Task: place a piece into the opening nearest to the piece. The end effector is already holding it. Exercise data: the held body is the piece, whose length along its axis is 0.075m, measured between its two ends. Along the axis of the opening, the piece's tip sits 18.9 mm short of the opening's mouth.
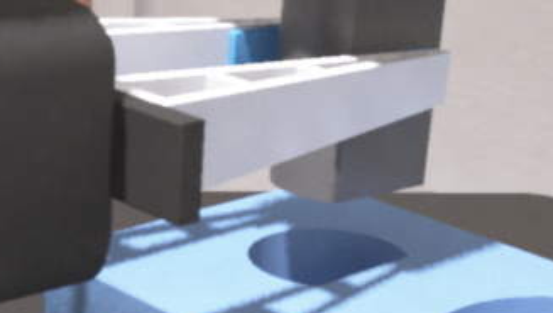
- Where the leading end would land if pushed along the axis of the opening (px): [342, 251]
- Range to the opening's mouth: 35.3 cm
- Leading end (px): [348, 183]
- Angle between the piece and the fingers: 91 degrees
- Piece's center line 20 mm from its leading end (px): [355, 106]
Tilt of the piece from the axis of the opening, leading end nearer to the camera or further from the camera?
Nearer
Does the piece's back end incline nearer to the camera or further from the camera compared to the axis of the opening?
Further
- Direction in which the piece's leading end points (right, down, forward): [-0.07, 0.91, 0.41]
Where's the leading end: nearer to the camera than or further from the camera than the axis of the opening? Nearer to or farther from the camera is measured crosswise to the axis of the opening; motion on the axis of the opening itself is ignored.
Further
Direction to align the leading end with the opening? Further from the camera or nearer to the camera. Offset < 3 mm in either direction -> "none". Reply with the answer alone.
Nearer
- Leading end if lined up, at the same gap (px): [334, 187]
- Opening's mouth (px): [328, 256]
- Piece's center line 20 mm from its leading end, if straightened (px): [354, 107]
